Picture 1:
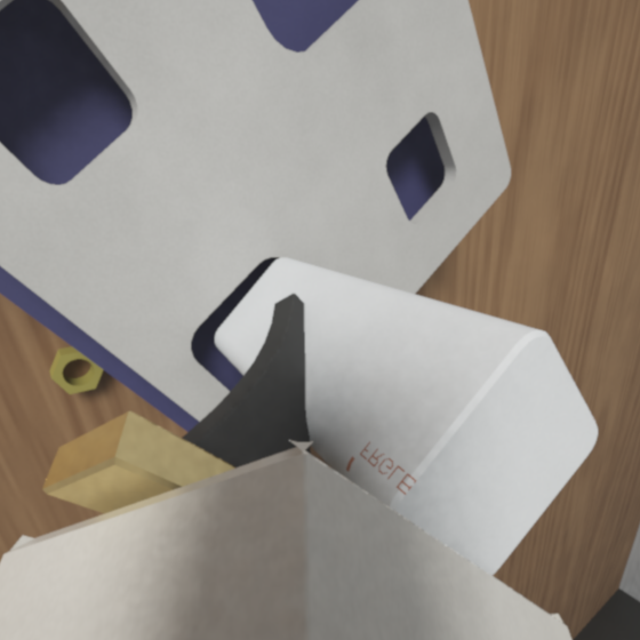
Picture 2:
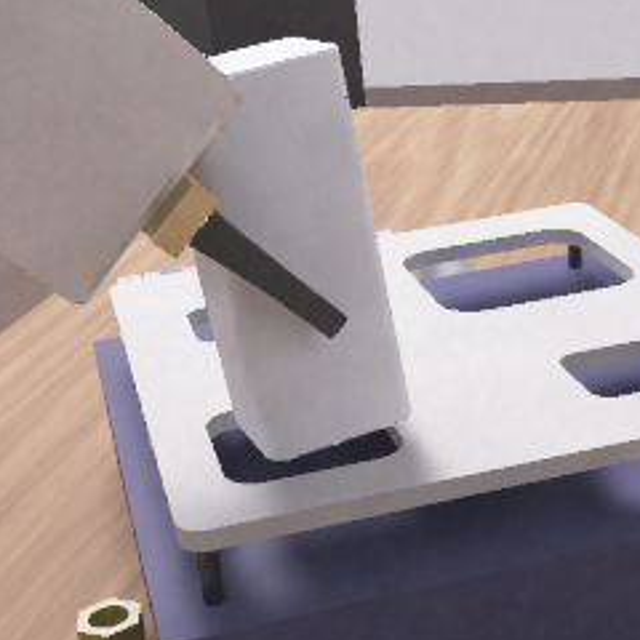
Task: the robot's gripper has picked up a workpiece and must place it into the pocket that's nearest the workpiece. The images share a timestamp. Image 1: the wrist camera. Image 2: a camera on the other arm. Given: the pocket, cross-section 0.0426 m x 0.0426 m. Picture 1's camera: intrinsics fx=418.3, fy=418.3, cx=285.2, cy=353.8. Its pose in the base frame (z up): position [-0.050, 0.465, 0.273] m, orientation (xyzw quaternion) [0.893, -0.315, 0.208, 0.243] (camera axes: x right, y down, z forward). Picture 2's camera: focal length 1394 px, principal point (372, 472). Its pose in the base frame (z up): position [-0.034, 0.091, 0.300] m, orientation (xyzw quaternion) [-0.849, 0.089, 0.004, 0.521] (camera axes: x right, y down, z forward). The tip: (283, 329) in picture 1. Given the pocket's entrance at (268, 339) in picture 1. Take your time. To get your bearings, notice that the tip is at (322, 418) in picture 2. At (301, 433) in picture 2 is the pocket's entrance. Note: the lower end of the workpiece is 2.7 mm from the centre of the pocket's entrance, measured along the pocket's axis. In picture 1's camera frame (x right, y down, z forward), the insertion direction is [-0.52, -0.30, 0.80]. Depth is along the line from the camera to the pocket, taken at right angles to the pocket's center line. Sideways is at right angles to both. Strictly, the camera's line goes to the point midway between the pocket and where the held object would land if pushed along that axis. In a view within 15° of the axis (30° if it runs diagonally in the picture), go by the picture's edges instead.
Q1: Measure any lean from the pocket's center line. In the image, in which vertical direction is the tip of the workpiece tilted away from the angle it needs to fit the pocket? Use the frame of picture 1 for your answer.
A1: Up

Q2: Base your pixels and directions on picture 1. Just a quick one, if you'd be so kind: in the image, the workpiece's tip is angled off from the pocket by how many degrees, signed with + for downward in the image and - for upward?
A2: -3°

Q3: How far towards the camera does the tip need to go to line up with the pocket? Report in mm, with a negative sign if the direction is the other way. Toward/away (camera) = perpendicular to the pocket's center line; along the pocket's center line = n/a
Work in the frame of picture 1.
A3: 2

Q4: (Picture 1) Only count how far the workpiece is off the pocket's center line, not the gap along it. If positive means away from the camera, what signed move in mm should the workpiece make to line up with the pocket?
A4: -2 mm

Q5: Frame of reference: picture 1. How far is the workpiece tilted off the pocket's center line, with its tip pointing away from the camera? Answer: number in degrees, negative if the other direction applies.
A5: 5

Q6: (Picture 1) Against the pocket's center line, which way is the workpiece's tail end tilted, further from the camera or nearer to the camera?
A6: Nearer

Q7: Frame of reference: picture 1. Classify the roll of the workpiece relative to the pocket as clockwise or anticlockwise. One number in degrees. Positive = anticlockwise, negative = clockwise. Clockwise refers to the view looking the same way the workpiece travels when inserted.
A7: 6

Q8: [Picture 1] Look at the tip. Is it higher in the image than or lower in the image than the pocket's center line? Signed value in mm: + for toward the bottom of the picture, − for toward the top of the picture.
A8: -5

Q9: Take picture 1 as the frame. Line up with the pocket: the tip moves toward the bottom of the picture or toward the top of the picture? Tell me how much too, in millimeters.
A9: 5 mm down

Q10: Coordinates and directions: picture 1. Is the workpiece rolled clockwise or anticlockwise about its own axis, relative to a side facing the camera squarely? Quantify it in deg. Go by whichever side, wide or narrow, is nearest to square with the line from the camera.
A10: 8° clockwise
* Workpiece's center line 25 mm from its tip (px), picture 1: (321, 353)
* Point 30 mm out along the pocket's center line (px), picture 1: (322, 369)
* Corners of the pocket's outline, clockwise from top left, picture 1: (275, 245), (339, 333), (262, 420), (179, 346)
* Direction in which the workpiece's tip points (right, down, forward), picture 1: [-0.43, -0.32, 0.85]
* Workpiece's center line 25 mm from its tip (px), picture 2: (299, 320)
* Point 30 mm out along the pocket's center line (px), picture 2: (285, 315)
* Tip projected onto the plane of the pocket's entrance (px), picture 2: (323, 428)
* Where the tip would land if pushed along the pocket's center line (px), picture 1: (279, 327)

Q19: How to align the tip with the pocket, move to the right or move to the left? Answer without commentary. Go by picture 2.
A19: Left

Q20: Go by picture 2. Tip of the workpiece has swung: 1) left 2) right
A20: 2
